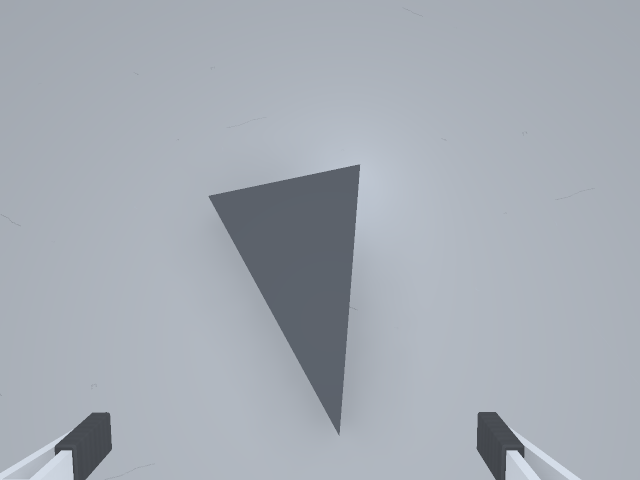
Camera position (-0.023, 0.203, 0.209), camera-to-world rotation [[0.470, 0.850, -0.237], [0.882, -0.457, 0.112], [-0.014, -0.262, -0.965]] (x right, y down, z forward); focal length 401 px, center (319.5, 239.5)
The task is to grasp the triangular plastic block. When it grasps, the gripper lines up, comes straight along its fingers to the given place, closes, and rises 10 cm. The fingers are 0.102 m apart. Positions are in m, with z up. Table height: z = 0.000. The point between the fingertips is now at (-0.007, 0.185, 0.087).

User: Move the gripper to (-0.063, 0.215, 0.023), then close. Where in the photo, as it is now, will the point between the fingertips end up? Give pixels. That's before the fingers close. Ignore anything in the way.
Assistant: (307, 258)

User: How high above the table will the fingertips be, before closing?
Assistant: 0.023 m

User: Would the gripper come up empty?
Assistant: Yes.
